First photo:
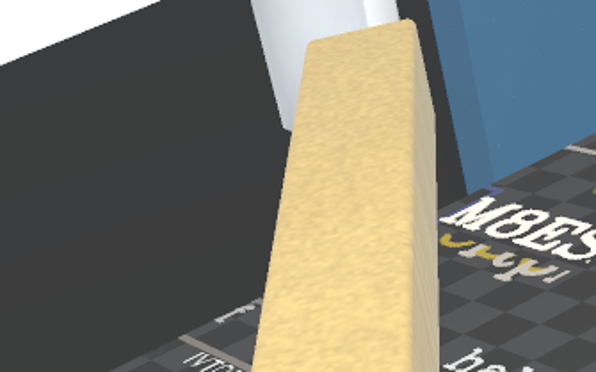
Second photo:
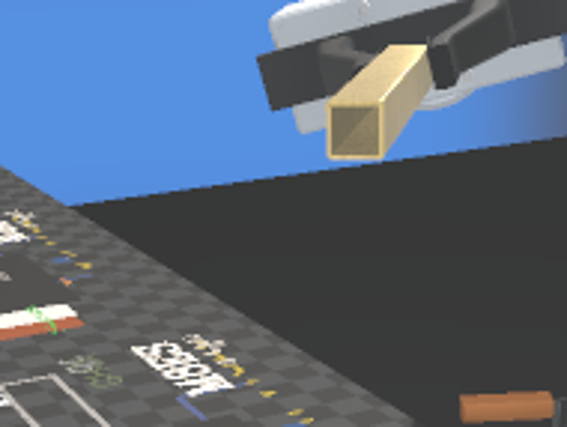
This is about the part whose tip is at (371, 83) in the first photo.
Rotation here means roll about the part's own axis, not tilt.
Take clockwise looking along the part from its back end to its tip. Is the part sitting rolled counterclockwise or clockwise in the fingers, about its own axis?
Counterclockwise
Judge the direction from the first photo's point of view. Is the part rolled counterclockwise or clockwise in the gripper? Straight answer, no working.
Counterclockwise
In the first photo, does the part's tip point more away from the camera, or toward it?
Away
